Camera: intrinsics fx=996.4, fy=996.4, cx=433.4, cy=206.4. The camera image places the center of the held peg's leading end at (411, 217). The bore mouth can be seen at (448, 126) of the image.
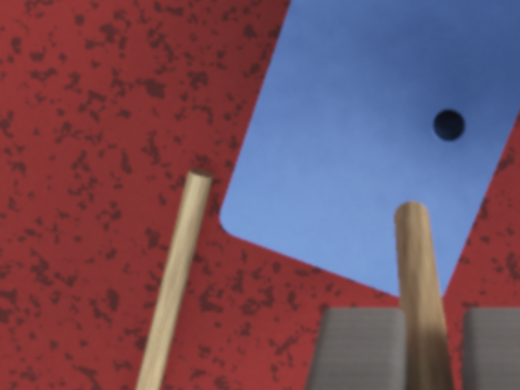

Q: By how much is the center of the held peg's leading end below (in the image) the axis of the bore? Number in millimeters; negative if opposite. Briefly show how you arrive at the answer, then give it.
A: Leading end at (411, 217), bore at (448, 126)
Gap along the axis ≈ 30.2 mm
Pushed straight in, it lands at (421, 172)
Its miss has a component of 46.9 px down in the image
Scale that way ≈ 5.2 px/mm
Offset = 46.9 / 5.2 = 9.0 mm
Answer: 9.0
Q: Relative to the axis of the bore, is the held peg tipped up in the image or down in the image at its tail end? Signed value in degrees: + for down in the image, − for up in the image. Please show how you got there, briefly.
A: Leading end at (411, 217)
30 mm back along its center line: (421, 307)
If it were straight, that would be at (397, 280)
The difference has a component of 27.7 px down in the image
At about 7.12 px/mm, that's 27.7 / 7.12 = 3.9 mm
Its tail end leans asin(3.9 / 30) = 7° that way, so its leading end points up in the image
Answer: 7
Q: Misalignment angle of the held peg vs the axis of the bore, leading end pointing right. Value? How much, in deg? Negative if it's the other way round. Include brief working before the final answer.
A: Leading end at (411, 217)
30 mm back along its center line: (421, 307)
If it were straight, that would be at (397, 280)
The difference has a component of 23.4 px right
At about 7.56 px/mm, that's 23.4 / 7.56 = 3.1 mm
Its tail end leans asin(3.1 / 30) = 6° that way, so its leading end points left
Answer: -6
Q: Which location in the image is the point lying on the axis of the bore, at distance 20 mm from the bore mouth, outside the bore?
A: (445, 148)
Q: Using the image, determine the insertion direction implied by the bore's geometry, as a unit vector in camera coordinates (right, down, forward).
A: [0.04, -0.27, 0.96]
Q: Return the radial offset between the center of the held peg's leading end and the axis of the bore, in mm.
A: 10.4 mm
